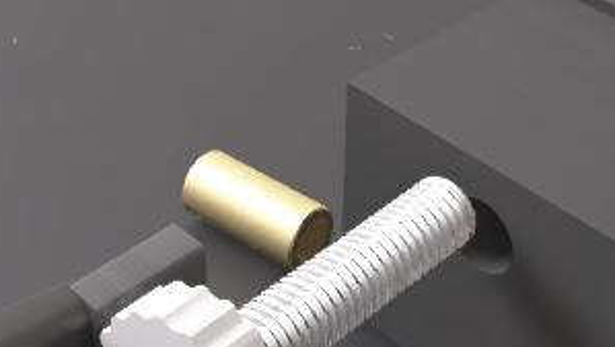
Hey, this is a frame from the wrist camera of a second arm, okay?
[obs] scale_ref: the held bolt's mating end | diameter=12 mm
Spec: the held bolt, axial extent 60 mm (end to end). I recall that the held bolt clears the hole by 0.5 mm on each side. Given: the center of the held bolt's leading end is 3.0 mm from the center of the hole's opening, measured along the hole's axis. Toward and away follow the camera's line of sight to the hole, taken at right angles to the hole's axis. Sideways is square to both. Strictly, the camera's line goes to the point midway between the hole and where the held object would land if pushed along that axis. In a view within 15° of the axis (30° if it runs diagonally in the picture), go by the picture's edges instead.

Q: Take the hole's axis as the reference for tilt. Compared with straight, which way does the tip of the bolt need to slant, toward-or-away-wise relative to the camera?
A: Toward the camera
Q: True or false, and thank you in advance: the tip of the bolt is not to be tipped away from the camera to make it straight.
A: True
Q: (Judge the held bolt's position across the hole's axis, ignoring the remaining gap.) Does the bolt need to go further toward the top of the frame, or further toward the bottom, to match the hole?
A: Further toward the bottom
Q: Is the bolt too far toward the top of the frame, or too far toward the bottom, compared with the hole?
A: Too far toward the top
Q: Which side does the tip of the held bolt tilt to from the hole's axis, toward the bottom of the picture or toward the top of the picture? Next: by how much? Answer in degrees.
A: 3.1 deg up
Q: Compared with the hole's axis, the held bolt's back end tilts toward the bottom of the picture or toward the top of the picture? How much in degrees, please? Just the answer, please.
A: 3.1 deg down
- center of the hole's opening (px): (480, 235)
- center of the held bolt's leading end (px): (446, 210)
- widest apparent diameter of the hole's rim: 86 px
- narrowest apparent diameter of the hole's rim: 51 px
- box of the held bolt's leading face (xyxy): [416, 176, 477, 243]
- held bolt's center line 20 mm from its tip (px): (365, 269)
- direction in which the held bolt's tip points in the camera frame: [0.67, -0.33, 0.67]
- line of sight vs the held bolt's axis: 47.3 deg
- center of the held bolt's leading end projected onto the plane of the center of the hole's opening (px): (459, 201)
